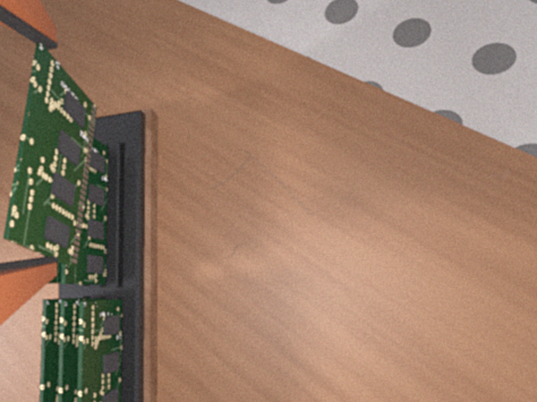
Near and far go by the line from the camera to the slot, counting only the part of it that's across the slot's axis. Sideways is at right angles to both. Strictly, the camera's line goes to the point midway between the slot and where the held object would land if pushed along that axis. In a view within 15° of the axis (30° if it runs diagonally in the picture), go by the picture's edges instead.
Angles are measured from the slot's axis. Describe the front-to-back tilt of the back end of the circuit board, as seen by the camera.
Leaning away from the camera
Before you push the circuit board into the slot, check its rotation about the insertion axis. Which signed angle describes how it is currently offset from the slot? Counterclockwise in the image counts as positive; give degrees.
-2°
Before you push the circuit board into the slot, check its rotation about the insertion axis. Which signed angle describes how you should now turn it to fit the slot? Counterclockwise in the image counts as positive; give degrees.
+2°
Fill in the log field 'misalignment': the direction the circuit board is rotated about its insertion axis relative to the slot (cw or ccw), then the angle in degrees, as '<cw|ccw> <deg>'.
cw 2
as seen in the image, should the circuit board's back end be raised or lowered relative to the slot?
it should be lowered.
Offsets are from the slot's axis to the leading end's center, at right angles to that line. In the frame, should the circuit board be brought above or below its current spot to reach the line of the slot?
Below
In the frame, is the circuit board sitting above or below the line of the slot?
Above
